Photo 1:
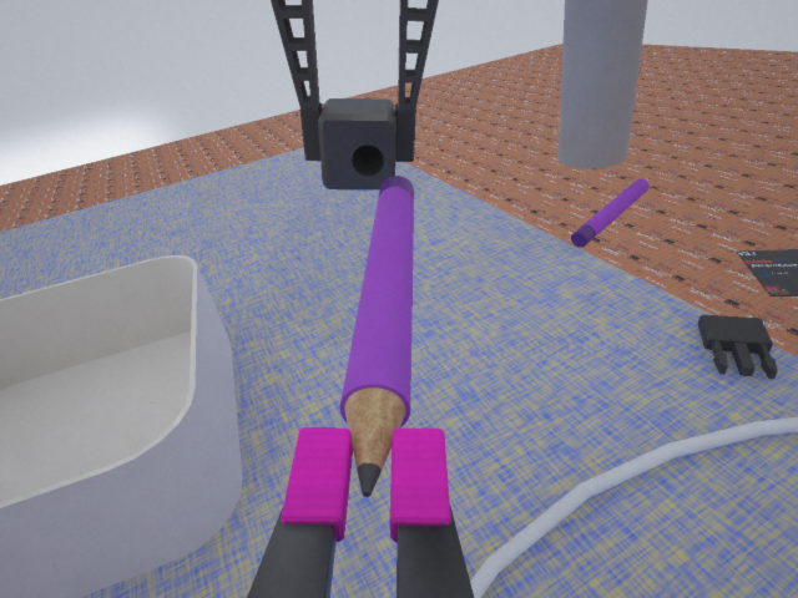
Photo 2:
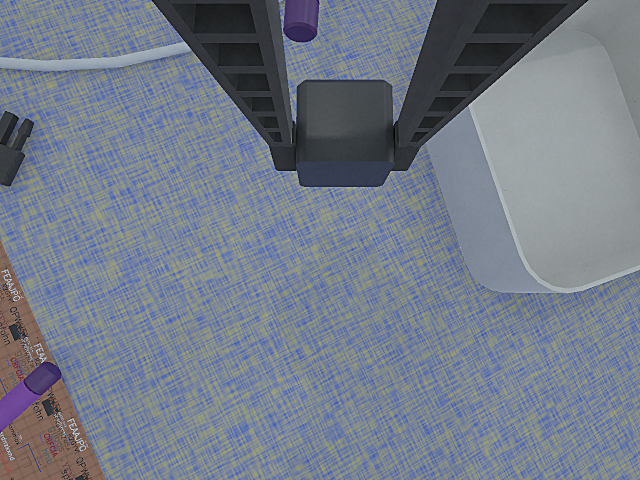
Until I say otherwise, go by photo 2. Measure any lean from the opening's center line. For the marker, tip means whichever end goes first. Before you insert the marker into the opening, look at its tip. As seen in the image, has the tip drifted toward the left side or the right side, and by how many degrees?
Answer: The left side, 4 degrees
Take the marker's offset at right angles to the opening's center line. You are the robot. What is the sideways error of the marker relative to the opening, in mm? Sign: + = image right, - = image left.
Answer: -11.8 mm
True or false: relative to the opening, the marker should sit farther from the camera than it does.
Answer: False
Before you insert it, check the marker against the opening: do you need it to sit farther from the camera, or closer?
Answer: Closer
